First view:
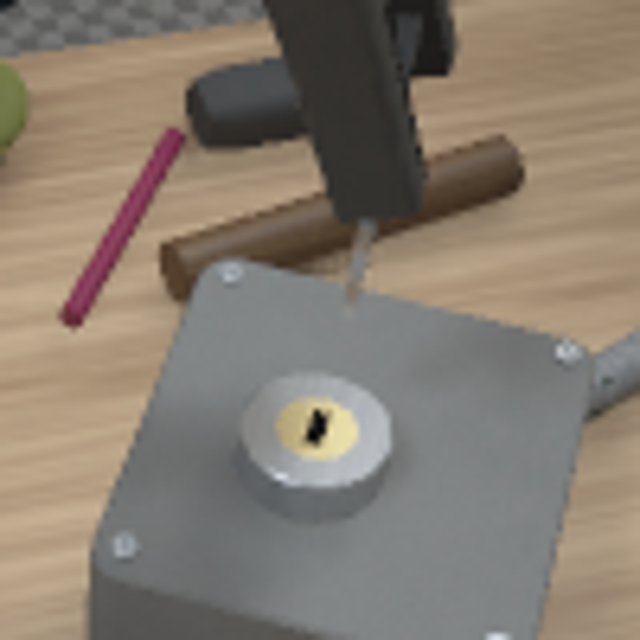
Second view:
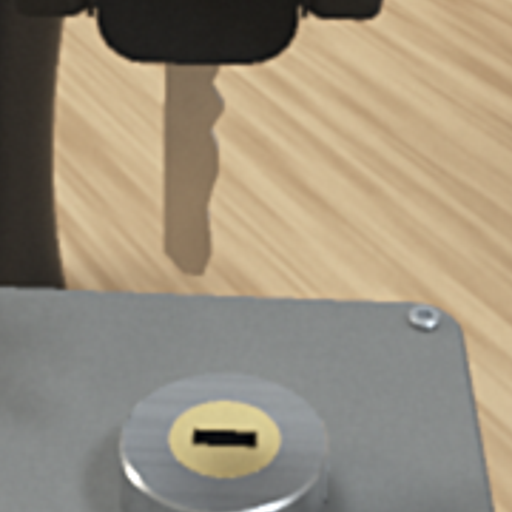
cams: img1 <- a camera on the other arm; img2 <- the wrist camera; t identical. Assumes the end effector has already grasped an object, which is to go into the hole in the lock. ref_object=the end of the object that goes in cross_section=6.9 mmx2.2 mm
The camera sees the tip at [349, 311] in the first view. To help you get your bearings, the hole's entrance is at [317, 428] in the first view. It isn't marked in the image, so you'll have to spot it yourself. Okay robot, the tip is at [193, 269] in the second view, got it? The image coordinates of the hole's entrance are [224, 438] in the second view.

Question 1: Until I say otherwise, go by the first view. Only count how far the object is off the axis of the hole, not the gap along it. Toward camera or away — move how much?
4 mm toward the camera.
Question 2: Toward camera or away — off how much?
4 mm away from the camera.
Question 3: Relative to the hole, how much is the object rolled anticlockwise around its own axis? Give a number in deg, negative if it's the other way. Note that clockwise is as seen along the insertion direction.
3.0
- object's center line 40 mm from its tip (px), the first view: [393, 93]
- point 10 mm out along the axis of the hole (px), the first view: [325, 384]
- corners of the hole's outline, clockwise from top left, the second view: [193, 428], [257, 431], [256, 448], [191, 445]
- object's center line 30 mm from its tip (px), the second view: [197, 25]
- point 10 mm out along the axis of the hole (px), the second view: [226, 366]
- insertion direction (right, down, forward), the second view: [-0.03, 0.94, 0.33]
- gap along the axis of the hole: 22 mm
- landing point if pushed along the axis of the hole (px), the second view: [191, 432]
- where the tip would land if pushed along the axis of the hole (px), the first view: [328, 412]
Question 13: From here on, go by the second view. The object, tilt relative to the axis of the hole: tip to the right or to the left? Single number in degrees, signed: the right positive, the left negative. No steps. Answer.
0.0
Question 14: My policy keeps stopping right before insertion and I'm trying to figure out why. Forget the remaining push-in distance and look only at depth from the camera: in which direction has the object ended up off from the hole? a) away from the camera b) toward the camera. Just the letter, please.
a
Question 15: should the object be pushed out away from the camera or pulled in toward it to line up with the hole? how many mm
pulled in toward the camera, 1 mm
